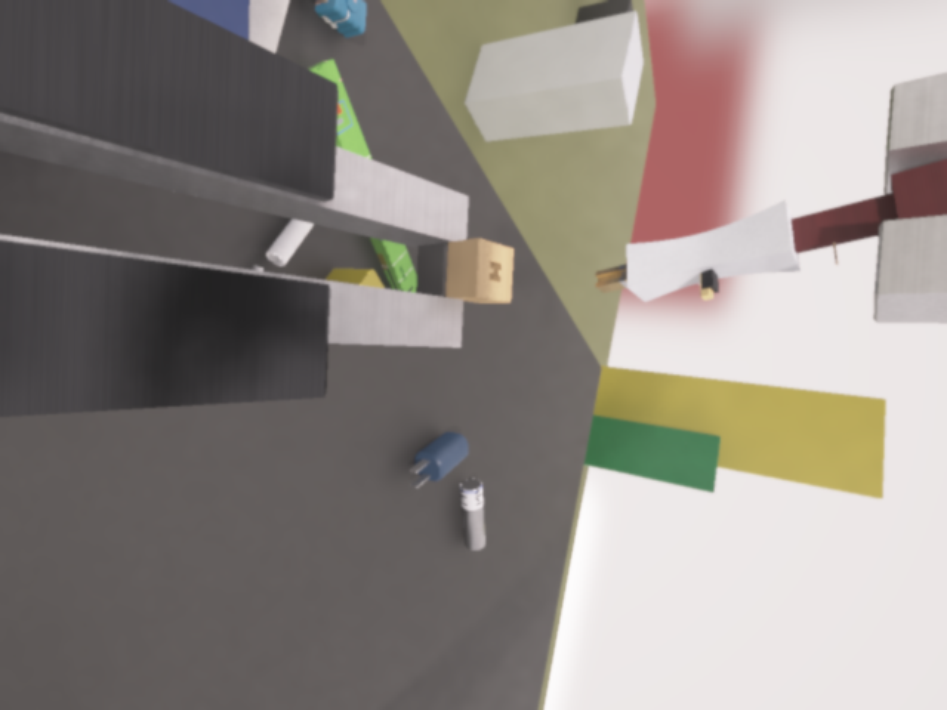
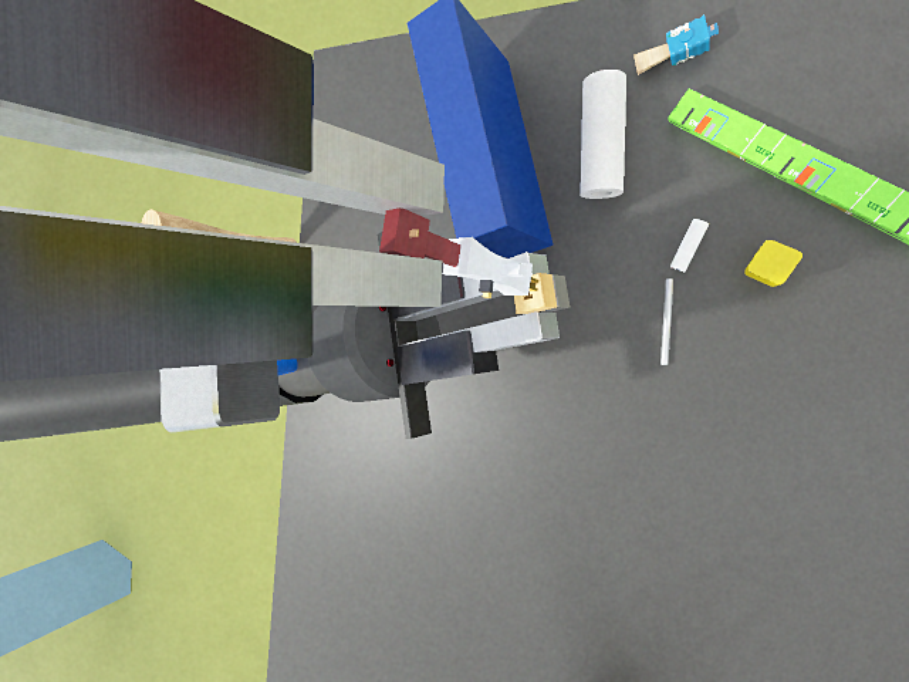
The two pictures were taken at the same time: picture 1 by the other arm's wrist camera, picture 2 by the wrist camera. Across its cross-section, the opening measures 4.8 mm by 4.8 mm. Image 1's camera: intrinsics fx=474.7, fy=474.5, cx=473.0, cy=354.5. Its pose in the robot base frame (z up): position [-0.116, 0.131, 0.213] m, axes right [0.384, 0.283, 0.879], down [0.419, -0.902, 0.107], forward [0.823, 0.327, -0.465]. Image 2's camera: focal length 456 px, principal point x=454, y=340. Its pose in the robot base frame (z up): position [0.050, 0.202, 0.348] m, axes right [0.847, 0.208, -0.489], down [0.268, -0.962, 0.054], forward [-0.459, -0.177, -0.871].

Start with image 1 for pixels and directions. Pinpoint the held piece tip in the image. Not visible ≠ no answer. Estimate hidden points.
x=599, y=282

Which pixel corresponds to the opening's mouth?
x=496, y=271

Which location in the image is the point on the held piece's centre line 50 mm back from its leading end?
x=840, y=225

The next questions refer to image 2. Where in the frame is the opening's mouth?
x=527, y=293

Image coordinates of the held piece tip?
x=533, y=285

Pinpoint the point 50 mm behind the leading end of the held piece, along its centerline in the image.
x=439, y=249

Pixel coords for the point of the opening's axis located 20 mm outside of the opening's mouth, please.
x=499, y=292

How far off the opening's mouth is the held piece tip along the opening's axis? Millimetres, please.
21.1 mm

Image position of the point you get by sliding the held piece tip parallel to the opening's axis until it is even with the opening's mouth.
x=561, y=288

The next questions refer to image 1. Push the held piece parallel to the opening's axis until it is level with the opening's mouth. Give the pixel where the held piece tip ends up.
x=531, y=285

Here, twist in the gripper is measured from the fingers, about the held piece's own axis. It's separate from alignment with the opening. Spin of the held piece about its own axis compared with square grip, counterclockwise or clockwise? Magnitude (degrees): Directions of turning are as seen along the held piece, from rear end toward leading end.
Can't tell exactly from this view: somewhere between 27° clockwise and 6° counterclockwise. I'd look again from closer, or from another side.

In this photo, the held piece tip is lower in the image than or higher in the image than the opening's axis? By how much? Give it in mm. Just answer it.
lower, 4.2 mm

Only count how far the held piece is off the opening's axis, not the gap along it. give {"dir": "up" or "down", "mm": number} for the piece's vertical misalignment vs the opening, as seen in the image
{"dir": "down", "mm": 4.2}

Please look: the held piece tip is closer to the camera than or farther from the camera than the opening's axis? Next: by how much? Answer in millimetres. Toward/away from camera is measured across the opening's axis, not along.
farther, 16.2 mm

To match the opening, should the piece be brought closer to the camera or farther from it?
Closer

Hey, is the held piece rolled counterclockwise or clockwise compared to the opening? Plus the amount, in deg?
Can't tell exactly from this view: somewhere between 22° clockwise and 11° counterclockwise. A closer look or another angle would help.

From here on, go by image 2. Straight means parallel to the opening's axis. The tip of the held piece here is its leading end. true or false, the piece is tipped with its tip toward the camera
true

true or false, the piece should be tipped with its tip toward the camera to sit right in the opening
false

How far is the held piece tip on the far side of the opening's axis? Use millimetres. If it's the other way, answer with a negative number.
-16.4

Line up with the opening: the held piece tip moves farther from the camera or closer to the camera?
farther
